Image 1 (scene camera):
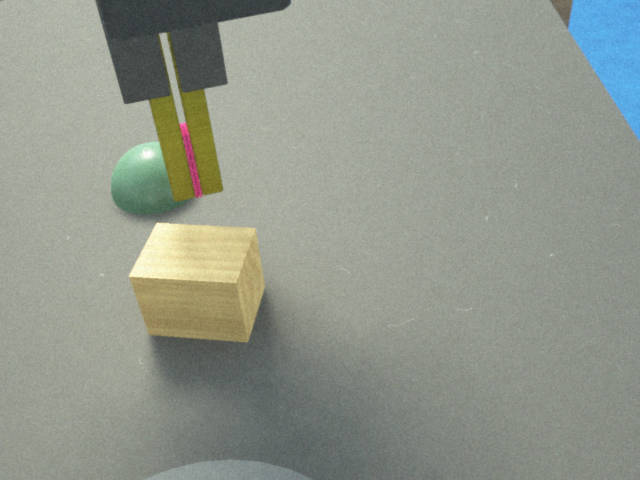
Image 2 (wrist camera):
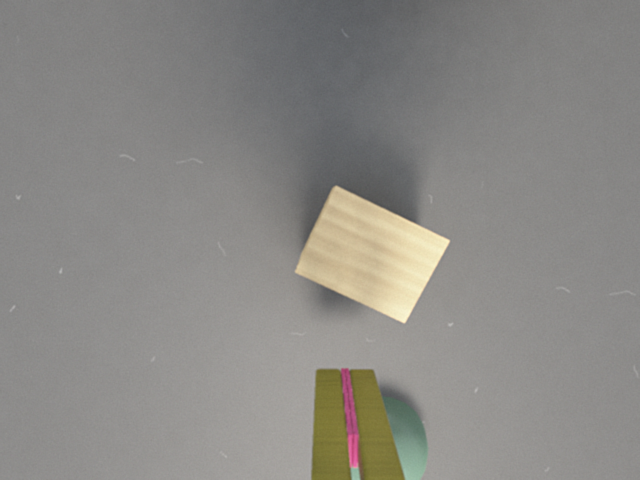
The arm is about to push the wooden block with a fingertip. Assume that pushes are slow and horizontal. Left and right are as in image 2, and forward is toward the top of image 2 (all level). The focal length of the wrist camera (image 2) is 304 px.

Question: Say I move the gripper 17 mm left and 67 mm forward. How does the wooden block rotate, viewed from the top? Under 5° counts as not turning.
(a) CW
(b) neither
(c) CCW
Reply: a

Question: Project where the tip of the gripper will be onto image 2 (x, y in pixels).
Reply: (306, 234)

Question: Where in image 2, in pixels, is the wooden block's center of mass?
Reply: (364, 247)

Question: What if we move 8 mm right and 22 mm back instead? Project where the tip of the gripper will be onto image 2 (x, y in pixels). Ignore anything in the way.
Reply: (361, 424)

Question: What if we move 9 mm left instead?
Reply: (324, 380)

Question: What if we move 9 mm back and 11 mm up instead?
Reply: (346, 417)

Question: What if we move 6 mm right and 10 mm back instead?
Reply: (357, 400)
